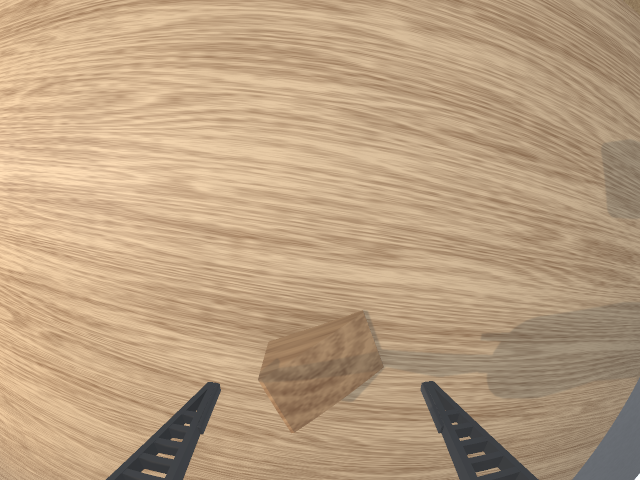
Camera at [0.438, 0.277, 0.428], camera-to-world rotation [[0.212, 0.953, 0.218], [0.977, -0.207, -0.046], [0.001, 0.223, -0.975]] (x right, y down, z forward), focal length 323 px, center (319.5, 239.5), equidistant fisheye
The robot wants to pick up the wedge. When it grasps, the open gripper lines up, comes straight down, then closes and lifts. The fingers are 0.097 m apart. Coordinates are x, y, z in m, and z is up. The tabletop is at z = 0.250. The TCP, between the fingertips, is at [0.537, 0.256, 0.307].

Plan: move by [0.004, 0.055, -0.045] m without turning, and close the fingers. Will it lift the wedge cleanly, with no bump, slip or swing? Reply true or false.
false

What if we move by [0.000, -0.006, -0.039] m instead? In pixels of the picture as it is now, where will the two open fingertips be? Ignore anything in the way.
[228, 347] and [393, 348]

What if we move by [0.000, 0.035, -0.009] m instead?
[291, 368] and [479, 357]

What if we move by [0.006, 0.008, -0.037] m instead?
[252, 355] and [417, 353]

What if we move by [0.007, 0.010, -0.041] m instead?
[258, 351] and [419, 348]
